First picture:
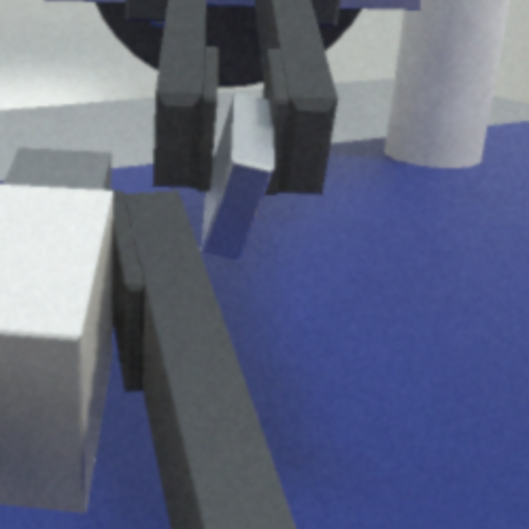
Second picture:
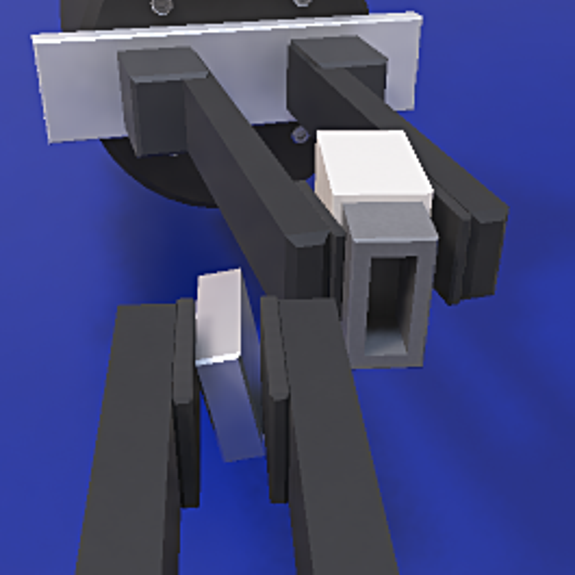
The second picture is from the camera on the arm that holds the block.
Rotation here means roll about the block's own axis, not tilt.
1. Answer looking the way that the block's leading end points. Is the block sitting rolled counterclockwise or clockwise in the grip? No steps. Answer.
counterclockwise
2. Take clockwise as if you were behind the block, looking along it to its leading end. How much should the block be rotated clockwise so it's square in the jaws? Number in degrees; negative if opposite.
11
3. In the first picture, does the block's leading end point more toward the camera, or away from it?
toward
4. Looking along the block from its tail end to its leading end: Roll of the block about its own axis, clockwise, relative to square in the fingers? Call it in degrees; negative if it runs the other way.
-11
